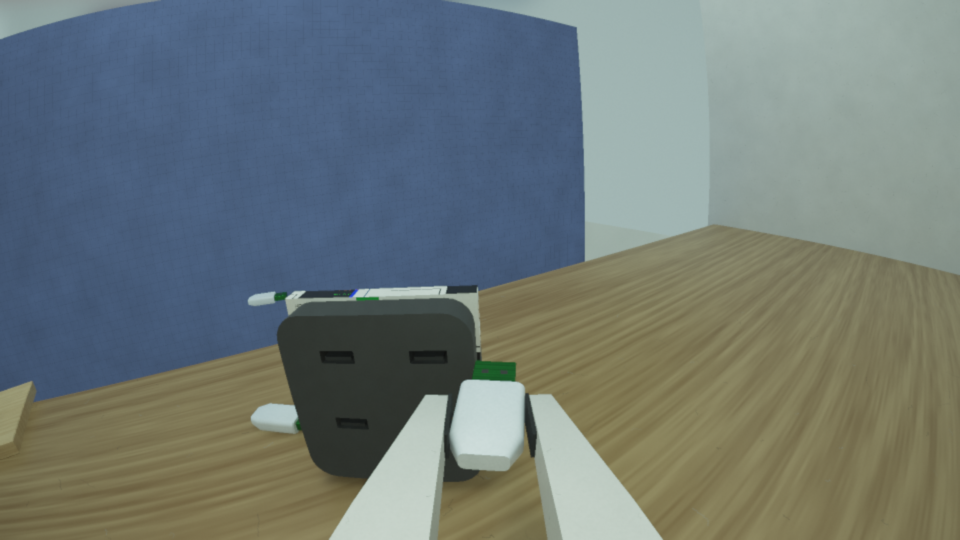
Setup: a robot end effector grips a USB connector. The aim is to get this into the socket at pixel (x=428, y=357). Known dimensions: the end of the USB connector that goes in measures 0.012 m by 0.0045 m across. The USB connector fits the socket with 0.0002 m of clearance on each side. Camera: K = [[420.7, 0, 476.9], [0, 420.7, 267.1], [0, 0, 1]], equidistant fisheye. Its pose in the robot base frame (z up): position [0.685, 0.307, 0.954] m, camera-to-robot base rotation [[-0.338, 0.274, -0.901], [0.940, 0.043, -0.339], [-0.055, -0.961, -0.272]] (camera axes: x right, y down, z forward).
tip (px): [495, 367]
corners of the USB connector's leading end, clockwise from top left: [475, 360], [516, 361], [515, 374], [475, 372]
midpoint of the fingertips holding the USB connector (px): [488, 405]
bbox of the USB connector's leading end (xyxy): [475, 360, 516, 374]
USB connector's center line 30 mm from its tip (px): [487, 435]
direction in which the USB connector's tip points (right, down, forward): [0.10, -0.33, 0.94]
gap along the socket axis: 9 mm
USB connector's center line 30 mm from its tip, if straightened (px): [496, 429]
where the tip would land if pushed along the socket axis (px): [495, 352]

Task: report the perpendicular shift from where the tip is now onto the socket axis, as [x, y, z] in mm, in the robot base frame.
[6.6, -20.5, -1.0]

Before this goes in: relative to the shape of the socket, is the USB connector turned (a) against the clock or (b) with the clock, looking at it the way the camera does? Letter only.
b

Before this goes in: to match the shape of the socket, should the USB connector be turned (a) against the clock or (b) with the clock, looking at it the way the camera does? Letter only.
a

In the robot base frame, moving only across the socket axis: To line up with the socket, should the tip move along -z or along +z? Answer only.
-z

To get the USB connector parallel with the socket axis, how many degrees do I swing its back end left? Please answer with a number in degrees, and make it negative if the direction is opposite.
-3

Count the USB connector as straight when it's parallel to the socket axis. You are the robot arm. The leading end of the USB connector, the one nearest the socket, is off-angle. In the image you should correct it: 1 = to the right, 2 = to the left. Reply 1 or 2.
2

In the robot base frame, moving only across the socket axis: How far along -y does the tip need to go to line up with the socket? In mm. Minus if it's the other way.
21

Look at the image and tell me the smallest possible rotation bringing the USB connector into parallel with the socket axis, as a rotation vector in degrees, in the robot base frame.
[1, -3, 4]

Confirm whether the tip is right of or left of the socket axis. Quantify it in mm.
right, 21 mm

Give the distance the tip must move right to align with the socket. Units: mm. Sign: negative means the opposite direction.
-21

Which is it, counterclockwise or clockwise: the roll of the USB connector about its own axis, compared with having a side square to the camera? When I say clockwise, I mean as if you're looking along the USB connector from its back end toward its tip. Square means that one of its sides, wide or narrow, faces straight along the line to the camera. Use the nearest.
counterclockwise

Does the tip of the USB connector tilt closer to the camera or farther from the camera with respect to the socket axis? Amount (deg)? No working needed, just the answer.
closer, 4°

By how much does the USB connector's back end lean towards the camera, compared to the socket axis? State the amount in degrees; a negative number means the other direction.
-4

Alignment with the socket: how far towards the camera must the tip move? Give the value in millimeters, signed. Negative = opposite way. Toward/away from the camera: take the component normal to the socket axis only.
-5

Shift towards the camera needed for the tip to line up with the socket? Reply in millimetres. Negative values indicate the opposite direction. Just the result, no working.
-5
